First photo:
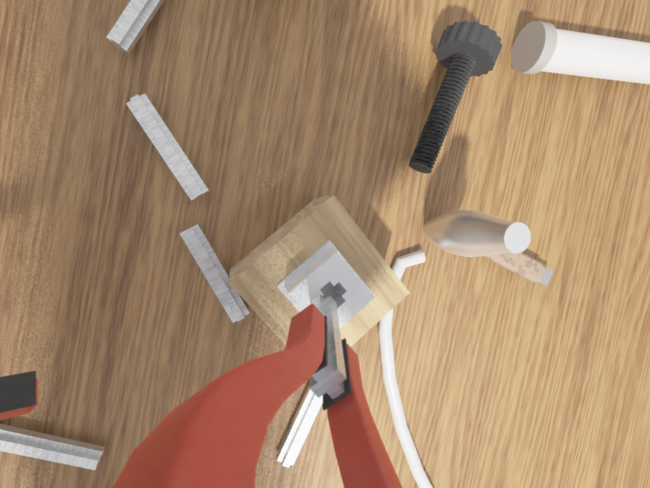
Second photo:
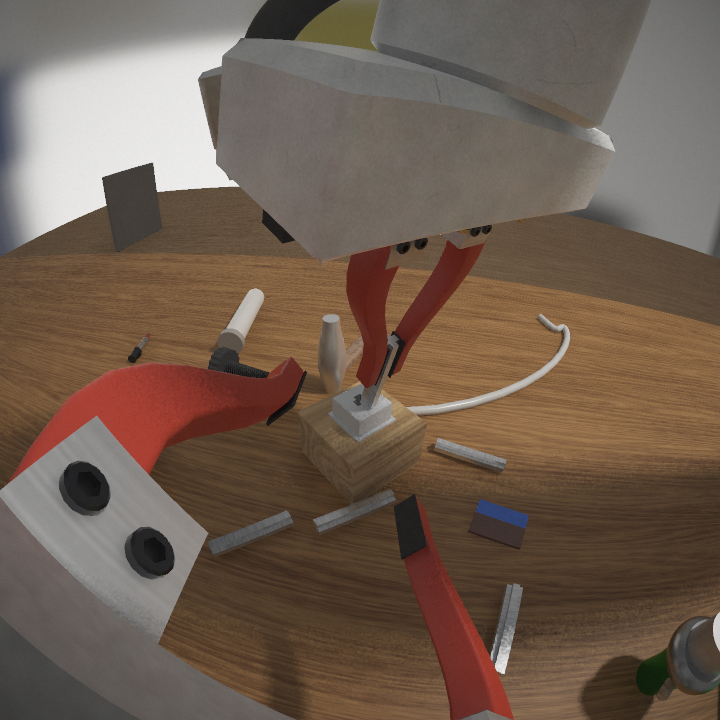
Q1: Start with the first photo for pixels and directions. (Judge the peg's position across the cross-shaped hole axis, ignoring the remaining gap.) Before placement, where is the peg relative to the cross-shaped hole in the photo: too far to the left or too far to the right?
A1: It's too far to the left.
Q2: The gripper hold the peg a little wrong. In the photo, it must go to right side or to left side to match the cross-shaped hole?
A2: Right side
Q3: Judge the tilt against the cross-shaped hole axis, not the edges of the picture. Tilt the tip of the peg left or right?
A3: Left
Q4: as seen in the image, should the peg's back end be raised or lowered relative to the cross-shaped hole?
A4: it should be raised.
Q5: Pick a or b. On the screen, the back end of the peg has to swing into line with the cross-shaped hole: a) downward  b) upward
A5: b
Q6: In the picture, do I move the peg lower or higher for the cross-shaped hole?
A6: Move it higher in the picture.
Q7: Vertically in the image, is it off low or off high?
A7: Low
